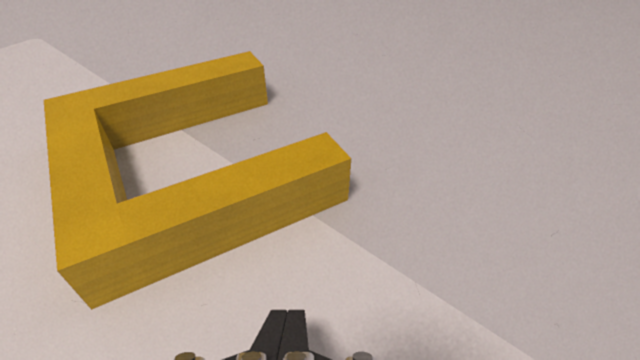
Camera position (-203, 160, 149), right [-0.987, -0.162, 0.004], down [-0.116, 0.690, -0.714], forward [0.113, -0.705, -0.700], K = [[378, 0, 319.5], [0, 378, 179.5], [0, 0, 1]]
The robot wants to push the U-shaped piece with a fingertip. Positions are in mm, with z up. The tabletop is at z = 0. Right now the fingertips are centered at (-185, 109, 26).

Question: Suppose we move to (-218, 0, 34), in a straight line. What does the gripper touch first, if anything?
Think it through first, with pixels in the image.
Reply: Path of the gripper's tip: (287, 332) to (398, 127)
Height above the table: 26 mm to 34 mm
Nothing is in the way.
Answer: Nothing
